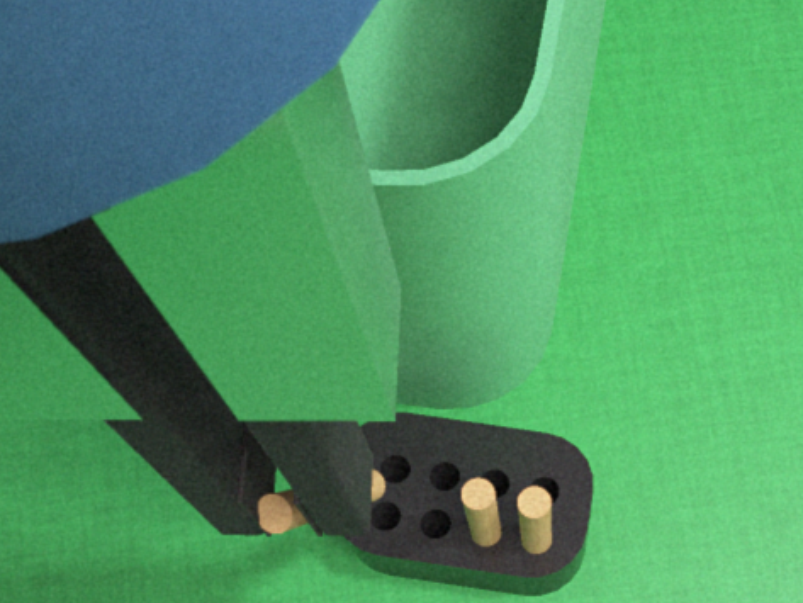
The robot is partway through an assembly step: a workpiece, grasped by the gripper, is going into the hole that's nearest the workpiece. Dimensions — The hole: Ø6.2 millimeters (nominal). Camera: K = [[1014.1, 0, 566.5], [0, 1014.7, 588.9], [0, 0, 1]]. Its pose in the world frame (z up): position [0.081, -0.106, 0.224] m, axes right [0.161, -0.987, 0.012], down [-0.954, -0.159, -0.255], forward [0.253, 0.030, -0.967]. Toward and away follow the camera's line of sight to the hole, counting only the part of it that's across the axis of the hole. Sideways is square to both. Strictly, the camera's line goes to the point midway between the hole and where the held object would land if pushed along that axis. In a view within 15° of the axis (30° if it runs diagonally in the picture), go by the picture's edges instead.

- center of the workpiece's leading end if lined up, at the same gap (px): (368, 482)
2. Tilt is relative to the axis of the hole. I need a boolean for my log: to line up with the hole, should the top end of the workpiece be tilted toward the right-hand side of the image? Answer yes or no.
yes
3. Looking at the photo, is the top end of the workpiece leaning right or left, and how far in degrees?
Left, 25°
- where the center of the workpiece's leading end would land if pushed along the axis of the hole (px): (386, 518)
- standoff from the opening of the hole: 0.019 m
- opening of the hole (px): (385, 516)
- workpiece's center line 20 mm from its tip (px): (319, 500)
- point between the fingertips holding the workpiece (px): (297, 494)
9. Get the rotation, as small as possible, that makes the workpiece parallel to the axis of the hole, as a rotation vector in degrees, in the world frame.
[10, 29, 0]
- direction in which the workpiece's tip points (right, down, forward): [0.23, -0.22, 0.95]
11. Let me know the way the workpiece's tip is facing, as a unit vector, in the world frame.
[0.49, -0.16, -0.86]
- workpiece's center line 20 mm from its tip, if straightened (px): (348, 441)
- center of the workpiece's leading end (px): (369, 485)
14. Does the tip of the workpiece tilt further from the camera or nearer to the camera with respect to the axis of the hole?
further
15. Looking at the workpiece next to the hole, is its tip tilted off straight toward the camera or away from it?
Its tip is tilted off away from the camera.
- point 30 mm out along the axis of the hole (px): (357, 459)
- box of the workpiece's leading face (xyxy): [354, 468, 384, 501]
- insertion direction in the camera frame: [-0.01, 0.25, 0.97]
